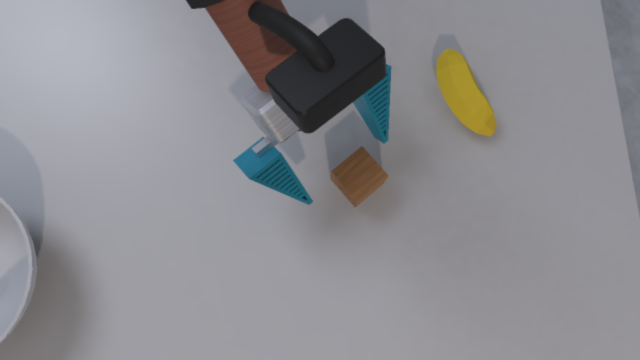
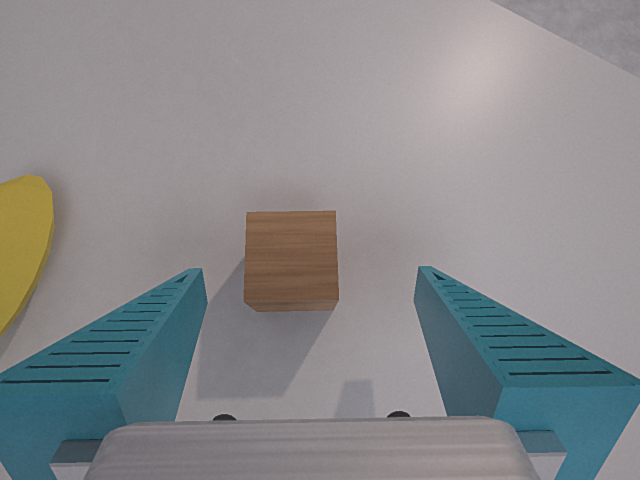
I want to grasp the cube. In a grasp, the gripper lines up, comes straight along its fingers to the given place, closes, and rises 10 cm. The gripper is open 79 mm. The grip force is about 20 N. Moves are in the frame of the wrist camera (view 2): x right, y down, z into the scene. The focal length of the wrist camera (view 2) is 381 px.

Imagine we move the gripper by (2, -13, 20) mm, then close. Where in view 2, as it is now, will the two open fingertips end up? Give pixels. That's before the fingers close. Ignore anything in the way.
(224, 250) and (409, 248)

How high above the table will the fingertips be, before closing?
20 mm

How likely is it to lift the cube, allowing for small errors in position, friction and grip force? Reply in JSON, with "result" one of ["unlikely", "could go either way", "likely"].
{"result": "likely"}

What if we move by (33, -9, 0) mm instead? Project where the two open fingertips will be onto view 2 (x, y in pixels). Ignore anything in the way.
(292, 262) and (501, 260)

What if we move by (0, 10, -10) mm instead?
(196, 319) and (422, 316)

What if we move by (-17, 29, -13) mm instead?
(142, 377) and (374, 373)

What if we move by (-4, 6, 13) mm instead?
(204, 297) and (398, 295)
